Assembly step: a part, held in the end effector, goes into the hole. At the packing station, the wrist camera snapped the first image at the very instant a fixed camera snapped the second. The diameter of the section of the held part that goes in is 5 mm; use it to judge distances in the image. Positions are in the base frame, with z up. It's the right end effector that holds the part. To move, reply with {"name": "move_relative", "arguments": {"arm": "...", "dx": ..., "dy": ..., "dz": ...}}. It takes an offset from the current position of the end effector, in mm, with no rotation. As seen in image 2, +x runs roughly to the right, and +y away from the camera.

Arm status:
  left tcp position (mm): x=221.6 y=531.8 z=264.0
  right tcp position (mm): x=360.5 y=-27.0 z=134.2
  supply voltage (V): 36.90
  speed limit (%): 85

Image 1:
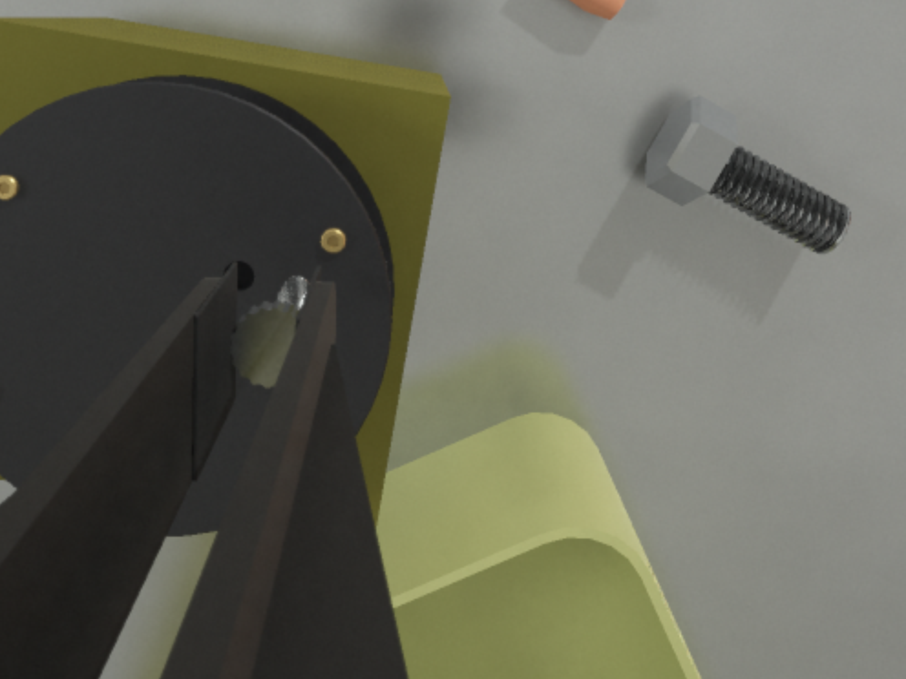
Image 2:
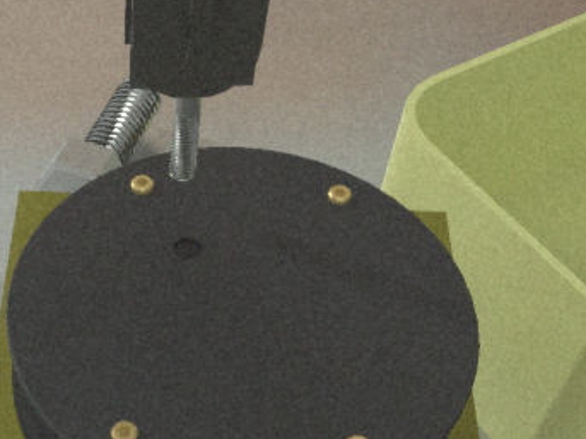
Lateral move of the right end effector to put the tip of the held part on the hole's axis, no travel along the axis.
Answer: {"name": "move_relative", "arguments": {"arm": "right", "dx": 2.0, "dy": -11.5, "dz": 0.0}}
